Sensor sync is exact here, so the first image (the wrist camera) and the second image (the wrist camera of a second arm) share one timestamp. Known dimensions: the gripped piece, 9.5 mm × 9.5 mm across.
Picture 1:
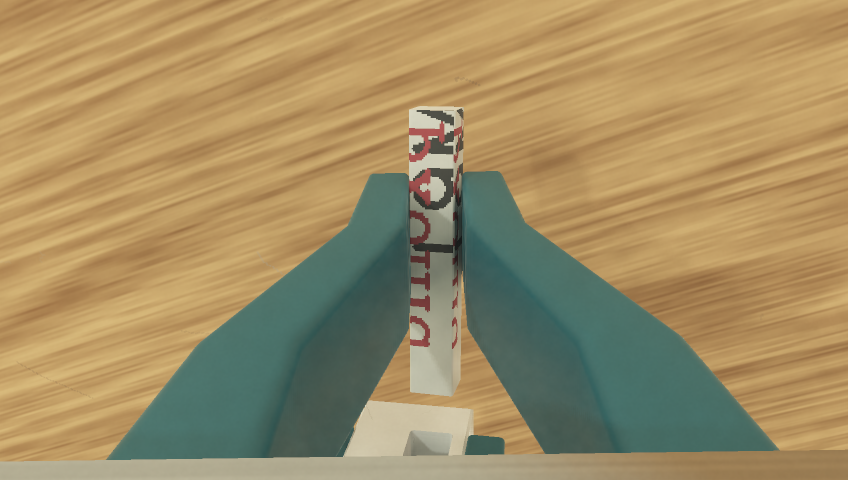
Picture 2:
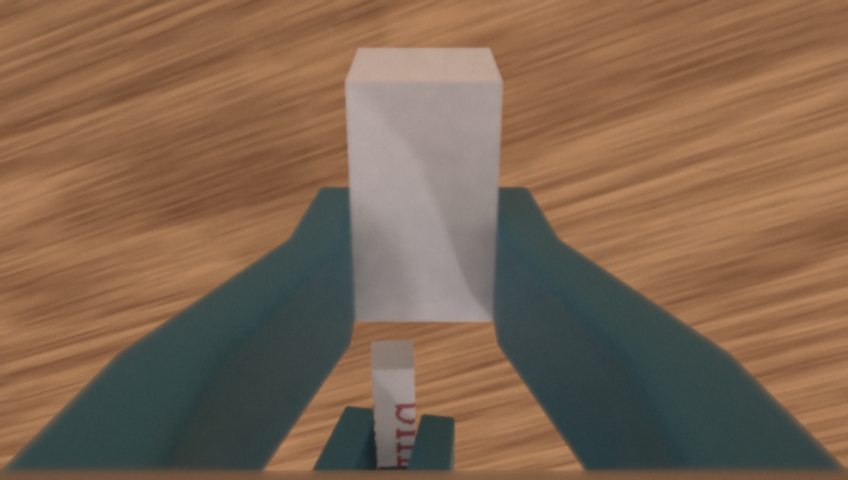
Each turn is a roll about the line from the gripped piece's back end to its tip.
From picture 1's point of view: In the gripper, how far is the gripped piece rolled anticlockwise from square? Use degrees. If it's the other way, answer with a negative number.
-13
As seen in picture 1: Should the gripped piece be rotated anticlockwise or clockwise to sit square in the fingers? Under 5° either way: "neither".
anticlockwise
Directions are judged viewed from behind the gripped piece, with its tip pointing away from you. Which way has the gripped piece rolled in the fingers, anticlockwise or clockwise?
clockwise
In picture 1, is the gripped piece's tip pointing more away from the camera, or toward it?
away
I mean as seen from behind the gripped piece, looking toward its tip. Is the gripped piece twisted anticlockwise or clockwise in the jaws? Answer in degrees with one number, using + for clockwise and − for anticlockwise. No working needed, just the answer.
+13
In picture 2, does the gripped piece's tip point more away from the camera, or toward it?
toward
